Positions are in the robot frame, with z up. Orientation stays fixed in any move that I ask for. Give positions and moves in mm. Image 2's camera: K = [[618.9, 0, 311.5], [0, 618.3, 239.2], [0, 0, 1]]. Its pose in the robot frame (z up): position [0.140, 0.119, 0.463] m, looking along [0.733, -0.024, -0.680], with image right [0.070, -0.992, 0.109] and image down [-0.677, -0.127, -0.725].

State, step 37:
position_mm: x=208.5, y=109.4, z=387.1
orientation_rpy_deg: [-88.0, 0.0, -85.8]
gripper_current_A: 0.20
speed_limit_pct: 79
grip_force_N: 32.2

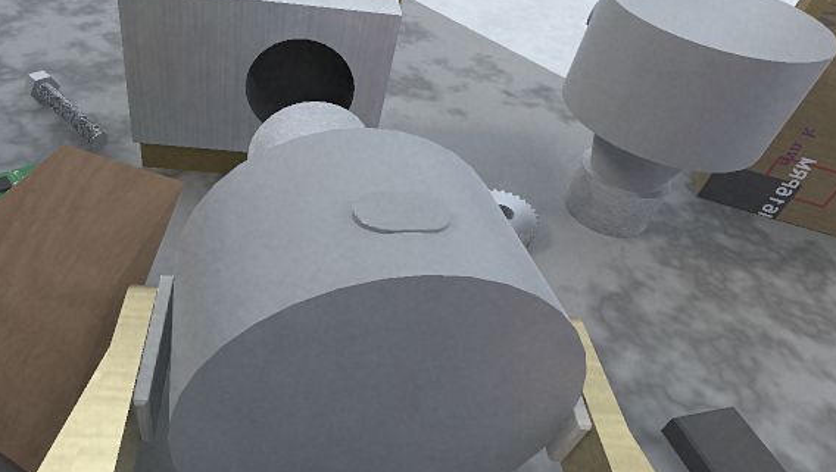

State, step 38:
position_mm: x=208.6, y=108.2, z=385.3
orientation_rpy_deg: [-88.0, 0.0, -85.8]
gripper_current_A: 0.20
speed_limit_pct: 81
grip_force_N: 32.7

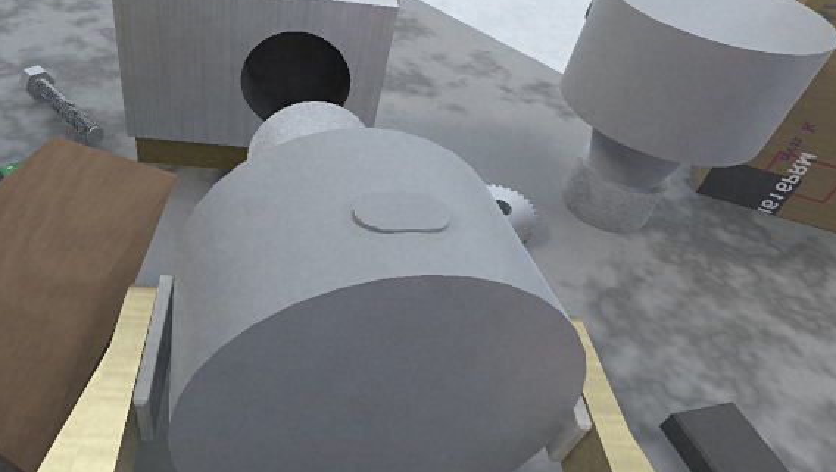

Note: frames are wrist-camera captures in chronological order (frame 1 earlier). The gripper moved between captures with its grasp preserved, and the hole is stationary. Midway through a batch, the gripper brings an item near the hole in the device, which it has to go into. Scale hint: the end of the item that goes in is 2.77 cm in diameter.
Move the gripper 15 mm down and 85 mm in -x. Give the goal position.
x=123.6, y=108.2, z=370.3
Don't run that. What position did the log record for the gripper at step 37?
x=208.5, y=109.4, z=387.1
